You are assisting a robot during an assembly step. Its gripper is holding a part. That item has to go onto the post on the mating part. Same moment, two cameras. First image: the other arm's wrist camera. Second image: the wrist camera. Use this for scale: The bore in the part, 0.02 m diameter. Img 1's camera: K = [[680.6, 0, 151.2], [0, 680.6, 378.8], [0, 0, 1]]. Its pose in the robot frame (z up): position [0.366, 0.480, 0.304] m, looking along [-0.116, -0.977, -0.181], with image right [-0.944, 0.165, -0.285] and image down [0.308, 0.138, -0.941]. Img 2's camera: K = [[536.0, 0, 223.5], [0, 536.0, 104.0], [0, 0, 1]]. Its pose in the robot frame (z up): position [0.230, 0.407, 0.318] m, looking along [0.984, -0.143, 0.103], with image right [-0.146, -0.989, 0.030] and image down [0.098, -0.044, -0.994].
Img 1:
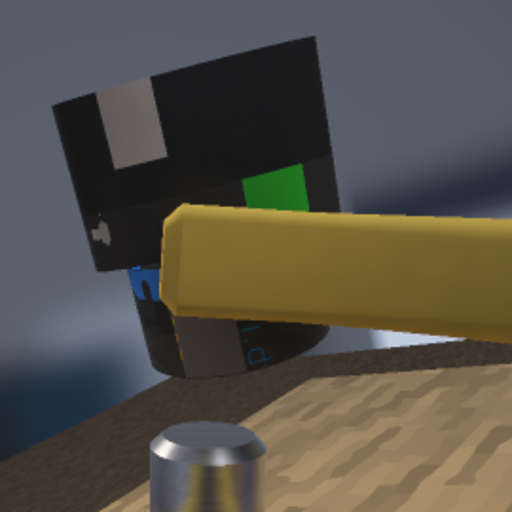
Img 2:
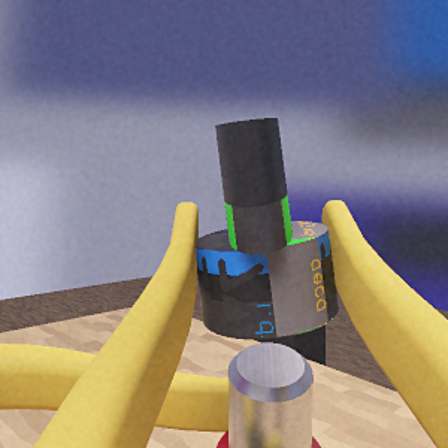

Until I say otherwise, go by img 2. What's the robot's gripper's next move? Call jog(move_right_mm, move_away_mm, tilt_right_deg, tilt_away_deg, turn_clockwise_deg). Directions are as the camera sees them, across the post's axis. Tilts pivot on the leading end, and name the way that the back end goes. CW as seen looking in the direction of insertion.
jog(0.1, 4.3, 8, -13, 0)
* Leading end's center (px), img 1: [238, 343]
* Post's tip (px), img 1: [208, 434]
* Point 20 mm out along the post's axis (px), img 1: [210, 308]
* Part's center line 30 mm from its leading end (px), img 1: [196, 142]
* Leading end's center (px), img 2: [270, 313]
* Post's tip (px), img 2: [270, 363]
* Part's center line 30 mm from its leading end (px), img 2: [252, 166]
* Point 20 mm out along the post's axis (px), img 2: [271, 278]
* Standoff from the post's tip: 14.7 mm
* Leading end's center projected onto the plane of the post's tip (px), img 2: [269, 377]
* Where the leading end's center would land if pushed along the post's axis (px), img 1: [235, 434]
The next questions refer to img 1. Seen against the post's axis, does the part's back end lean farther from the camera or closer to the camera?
Closer
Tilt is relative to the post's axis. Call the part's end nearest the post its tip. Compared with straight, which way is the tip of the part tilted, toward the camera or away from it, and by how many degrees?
Away from the camera, 9°
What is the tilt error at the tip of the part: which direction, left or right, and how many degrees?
Right, 13°
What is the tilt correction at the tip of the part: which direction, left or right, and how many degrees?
Left, 13°
